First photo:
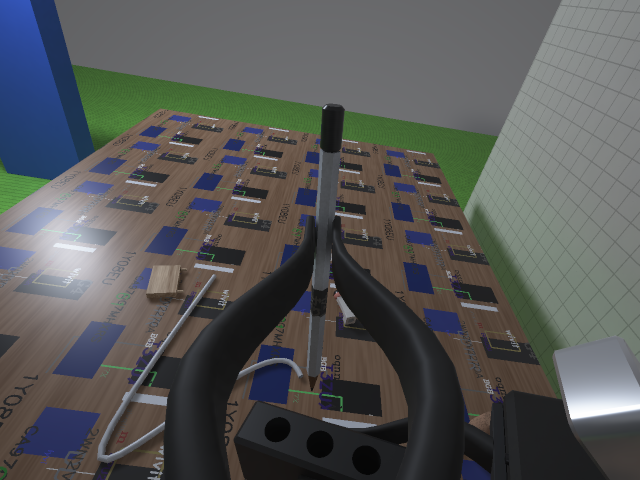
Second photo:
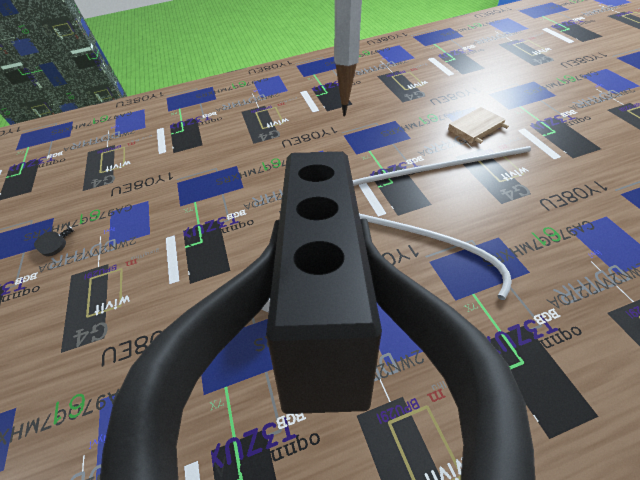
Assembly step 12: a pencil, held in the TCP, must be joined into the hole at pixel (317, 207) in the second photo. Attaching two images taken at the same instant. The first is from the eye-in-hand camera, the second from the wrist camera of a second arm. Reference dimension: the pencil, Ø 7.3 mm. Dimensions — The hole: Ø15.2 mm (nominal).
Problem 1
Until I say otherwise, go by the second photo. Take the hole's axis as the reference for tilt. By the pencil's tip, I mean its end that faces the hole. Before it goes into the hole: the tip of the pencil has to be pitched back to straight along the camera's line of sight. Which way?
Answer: Toward the lens
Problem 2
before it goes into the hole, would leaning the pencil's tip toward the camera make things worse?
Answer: no
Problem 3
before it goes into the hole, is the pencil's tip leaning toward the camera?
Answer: no
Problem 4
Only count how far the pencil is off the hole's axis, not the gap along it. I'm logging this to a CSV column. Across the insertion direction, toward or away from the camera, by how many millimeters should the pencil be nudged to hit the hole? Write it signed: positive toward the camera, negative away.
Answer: 7.4
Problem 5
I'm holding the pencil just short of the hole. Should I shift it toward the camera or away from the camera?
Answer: I should shift it toward the camera.
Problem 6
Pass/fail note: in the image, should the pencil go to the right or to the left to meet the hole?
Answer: To the left
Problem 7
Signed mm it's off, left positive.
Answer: -9.2 mm
